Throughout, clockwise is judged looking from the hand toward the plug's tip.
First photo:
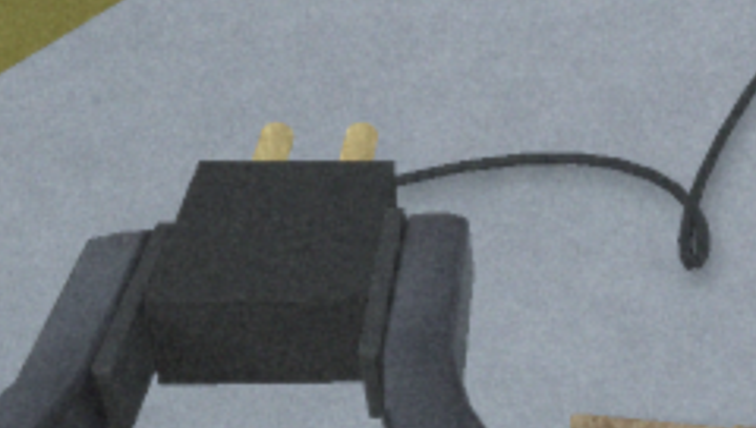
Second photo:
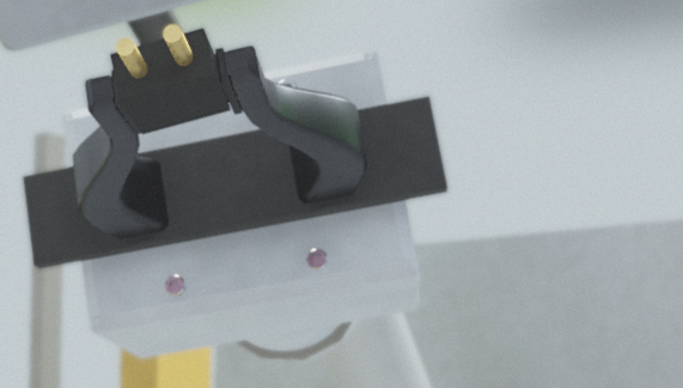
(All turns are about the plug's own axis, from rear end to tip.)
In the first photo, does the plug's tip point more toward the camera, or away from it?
away

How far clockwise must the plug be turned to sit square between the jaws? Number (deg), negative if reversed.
-4
